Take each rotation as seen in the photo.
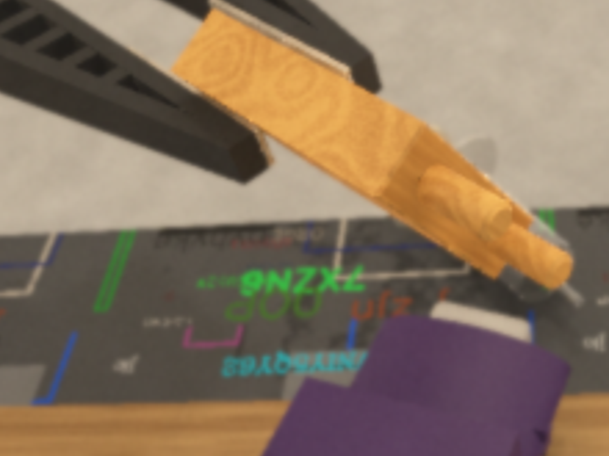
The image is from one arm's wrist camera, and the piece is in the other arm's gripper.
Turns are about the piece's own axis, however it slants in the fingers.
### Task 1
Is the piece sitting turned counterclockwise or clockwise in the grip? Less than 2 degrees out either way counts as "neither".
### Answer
counterclockwise
